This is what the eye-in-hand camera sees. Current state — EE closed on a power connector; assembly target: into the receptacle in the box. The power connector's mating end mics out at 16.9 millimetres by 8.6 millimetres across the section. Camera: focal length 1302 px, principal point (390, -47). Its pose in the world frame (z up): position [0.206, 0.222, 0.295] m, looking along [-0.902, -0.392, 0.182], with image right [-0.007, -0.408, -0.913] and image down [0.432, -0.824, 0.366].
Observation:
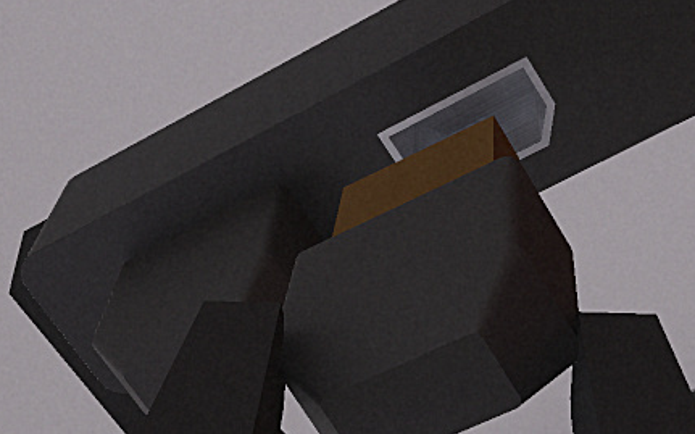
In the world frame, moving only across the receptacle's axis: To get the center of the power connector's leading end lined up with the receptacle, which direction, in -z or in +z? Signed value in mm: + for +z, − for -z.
-2.5

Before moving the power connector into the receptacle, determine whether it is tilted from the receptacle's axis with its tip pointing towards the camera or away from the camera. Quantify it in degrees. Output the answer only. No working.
0.9° away

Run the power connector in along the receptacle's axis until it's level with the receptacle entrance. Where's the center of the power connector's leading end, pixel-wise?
(439, 110)

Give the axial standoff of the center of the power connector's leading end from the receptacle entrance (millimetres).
16.6

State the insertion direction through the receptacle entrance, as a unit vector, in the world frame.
[-0.99, -0.11, 0.01]

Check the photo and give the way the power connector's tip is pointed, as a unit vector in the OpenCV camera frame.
[0.08, -0.32, 0.95]

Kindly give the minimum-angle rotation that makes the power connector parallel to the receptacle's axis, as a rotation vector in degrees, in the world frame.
[0, 2, -2]

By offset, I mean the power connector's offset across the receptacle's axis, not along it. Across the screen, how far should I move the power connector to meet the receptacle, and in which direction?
3.8 mm to the right

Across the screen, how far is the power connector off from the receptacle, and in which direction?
3.8 mm to the left

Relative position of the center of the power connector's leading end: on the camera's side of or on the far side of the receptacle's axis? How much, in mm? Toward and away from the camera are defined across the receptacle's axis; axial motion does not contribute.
2.9 mm to the camera's side

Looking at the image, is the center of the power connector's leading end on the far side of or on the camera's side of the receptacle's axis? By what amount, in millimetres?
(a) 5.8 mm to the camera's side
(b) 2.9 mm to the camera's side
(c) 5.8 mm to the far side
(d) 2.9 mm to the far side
b

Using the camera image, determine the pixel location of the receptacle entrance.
(474, 133)

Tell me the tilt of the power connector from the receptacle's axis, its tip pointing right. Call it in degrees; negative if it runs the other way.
2.2

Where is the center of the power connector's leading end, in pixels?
(439, 185)
